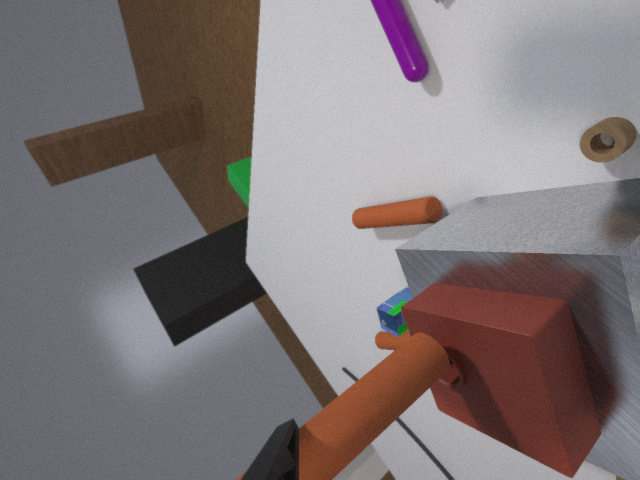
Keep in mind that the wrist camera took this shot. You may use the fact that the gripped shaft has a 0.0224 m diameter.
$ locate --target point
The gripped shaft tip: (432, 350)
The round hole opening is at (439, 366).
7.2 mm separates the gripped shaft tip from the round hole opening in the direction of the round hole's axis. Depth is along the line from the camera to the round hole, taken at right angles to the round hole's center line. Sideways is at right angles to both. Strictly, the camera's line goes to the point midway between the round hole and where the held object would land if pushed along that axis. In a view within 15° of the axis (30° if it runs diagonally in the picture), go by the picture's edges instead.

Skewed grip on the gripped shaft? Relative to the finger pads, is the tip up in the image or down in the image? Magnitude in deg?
0°
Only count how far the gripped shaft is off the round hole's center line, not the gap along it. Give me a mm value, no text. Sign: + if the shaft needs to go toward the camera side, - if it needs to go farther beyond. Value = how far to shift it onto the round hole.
-17
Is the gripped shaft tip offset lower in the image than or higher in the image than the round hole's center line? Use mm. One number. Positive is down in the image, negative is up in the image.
-8
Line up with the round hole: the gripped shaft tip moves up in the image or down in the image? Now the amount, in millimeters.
down, 8 mm
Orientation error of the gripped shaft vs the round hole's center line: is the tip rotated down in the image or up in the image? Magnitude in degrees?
0°
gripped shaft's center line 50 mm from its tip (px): (358, 415)
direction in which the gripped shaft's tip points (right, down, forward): [0.78, -0.42, 0.45]
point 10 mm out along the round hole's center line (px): (427, 377)
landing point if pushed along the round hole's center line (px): (441, 342)
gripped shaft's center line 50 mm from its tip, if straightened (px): (358, 415)
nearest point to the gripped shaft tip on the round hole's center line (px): (431, 374)
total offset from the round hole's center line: 18 mm
